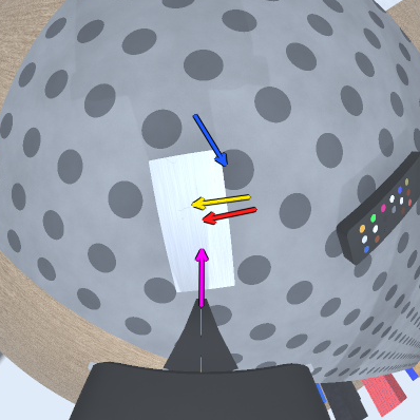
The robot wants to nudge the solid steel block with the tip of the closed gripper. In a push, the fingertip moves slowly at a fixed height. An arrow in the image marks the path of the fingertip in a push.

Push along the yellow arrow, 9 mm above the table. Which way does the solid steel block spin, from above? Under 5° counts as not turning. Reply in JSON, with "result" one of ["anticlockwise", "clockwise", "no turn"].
{"result": "anticlockwise"}
